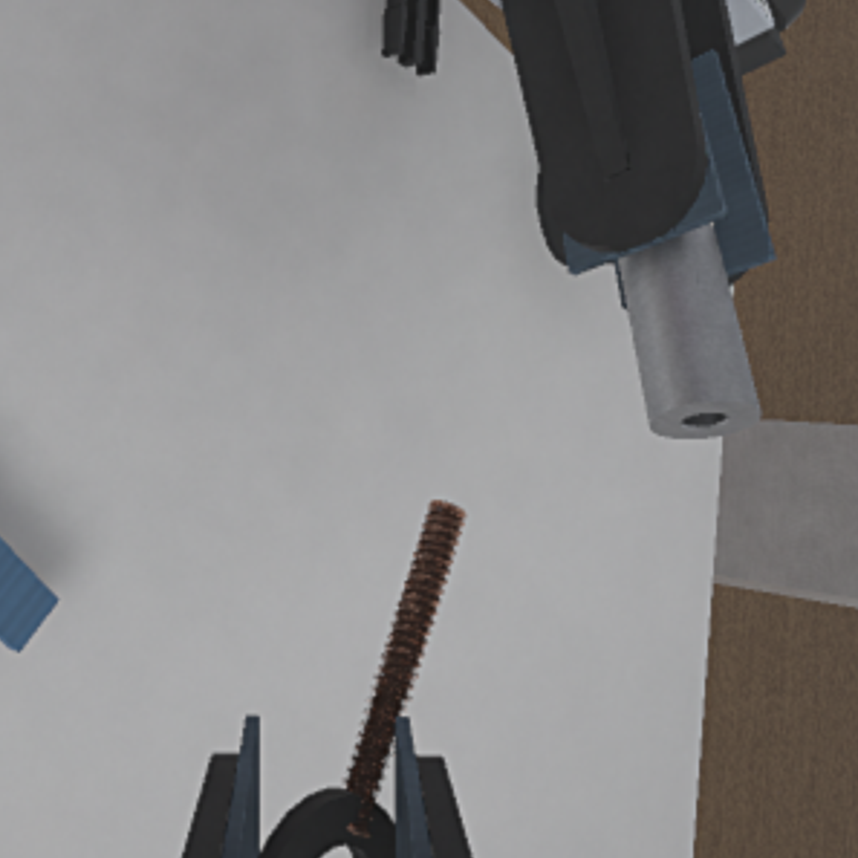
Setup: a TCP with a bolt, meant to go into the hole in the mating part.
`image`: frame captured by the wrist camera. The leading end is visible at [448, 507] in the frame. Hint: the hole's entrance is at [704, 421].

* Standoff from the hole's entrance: 8 mm
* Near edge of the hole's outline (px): [705, 413]
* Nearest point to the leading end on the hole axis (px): [722, 504]
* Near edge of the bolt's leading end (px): [446, 500]
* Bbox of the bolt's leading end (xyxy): [430, 498, 467, 515]
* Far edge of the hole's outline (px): [703, 428]
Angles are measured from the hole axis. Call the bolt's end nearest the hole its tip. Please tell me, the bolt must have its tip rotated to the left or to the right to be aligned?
To the left.
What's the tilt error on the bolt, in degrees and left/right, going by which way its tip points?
21° right
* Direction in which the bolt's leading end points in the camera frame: [0.36, -0.82, 0.45]
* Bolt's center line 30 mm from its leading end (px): [344, 842]
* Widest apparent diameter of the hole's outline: 45 px
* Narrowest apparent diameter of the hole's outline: 15 px
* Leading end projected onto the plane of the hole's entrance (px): [443, 425]
